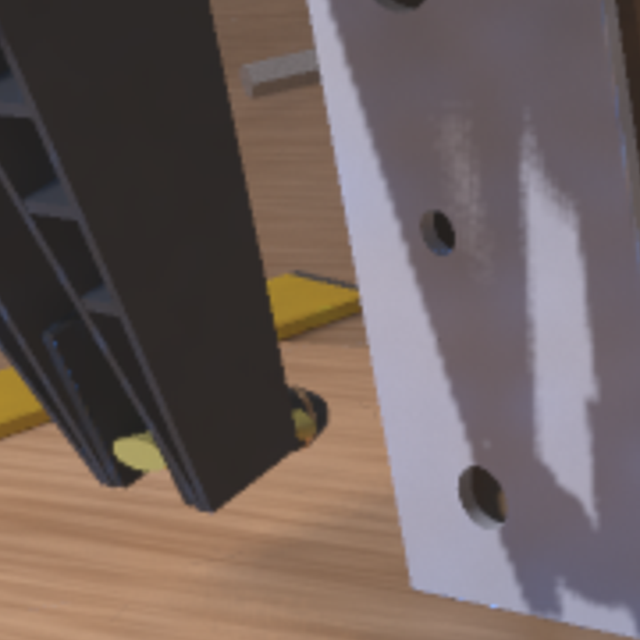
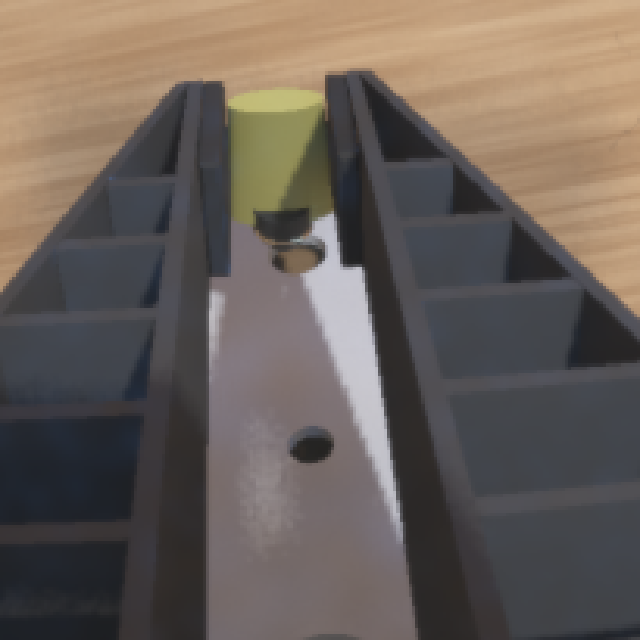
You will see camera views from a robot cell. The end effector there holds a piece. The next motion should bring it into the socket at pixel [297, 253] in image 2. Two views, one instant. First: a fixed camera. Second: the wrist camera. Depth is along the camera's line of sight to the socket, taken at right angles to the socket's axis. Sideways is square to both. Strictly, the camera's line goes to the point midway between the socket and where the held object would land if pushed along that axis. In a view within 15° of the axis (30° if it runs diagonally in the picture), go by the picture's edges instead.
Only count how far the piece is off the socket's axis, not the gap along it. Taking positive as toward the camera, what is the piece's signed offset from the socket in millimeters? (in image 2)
+21 mm
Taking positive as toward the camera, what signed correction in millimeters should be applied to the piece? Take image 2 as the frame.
-21 mm
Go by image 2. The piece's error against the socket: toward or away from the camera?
Toward
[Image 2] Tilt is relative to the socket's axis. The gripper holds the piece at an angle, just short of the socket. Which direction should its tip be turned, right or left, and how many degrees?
Right, 3 degrees
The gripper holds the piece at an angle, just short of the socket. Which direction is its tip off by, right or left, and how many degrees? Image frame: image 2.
Left, 3 degrees
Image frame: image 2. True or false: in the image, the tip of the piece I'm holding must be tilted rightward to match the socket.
True
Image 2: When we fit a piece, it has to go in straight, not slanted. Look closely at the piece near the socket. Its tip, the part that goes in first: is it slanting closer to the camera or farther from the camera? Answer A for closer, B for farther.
B
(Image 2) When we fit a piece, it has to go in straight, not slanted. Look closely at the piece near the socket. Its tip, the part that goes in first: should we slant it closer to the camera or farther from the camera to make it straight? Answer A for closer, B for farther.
A
